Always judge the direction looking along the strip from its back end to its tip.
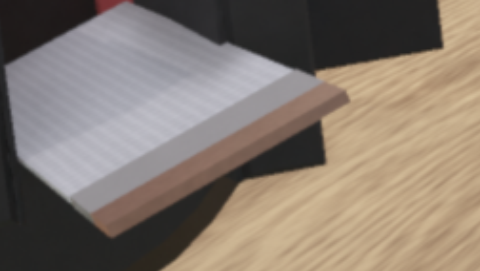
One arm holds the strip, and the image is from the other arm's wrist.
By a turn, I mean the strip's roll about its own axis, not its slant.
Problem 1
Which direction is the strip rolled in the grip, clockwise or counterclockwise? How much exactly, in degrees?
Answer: Clockwise, 18°

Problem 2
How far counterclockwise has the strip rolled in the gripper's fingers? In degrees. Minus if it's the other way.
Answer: -18

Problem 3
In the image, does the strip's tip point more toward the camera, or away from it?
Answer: Toward
